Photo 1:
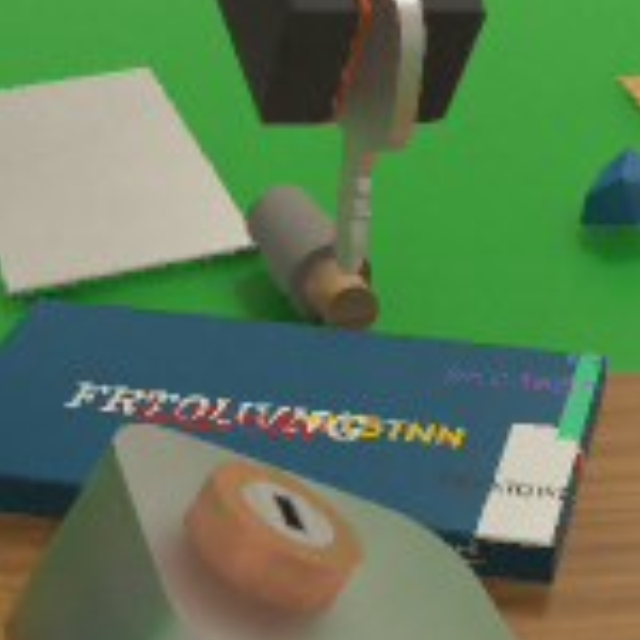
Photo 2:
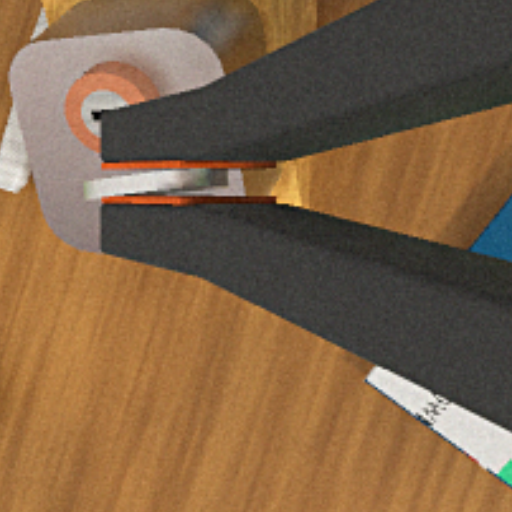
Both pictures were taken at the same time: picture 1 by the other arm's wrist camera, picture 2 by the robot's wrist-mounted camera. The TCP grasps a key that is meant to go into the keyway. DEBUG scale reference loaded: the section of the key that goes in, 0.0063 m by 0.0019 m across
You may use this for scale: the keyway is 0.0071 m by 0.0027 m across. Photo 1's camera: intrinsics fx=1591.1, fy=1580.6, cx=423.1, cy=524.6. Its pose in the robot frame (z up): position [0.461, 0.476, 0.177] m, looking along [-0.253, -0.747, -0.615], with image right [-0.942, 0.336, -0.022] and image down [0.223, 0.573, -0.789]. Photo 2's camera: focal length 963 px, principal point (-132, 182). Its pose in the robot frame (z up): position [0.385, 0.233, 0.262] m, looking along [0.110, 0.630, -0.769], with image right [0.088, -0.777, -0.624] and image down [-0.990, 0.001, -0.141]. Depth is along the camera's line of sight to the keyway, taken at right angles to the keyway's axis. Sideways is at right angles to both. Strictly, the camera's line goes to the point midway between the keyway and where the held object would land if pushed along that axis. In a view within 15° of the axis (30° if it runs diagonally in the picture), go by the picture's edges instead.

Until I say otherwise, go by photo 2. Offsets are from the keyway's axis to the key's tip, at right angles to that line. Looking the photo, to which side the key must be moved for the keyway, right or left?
Left
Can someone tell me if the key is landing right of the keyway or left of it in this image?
It's landing right of it.
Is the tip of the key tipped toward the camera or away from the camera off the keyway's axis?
away
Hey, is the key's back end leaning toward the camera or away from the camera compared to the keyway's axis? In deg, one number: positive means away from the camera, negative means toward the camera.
-21
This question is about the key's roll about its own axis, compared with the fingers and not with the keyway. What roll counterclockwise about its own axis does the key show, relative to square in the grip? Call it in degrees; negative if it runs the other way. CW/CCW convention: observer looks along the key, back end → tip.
7
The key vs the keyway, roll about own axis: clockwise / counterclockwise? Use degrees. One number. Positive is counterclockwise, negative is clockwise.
7
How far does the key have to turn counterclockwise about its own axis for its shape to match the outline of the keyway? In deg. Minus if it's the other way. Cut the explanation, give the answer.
-7
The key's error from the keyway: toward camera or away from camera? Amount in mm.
Toward camera, 16 mm.
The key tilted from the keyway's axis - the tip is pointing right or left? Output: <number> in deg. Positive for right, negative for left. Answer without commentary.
19
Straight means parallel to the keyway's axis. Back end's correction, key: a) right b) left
a
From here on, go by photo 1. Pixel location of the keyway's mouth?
(288, 513)
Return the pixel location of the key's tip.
(348, 272)
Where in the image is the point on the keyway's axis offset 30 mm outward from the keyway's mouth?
(424, 308)
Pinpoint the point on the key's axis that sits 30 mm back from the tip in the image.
(369, 47)
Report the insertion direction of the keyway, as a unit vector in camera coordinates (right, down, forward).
[-0.54, 0.77, 0.35]
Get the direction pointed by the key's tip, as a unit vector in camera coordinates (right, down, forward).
[-0.11, 0.81, 0.58]
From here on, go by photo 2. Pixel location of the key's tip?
(216, 184)
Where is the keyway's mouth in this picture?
(106, 115)
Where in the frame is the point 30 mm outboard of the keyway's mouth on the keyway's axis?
(50, 176)
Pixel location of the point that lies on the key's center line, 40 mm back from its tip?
(129, 184)
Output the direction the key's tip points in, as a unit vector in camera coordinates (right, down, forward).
[0.63, 0.00, 0.77]
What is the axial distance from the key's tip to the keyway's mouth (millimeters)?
21 mm
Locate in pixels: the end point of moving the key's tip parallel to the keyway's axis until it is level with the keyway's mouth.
(247, 136)
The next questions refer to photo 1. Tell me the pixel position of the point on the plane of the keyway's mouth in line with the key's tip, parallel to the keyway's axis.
(266, 400)
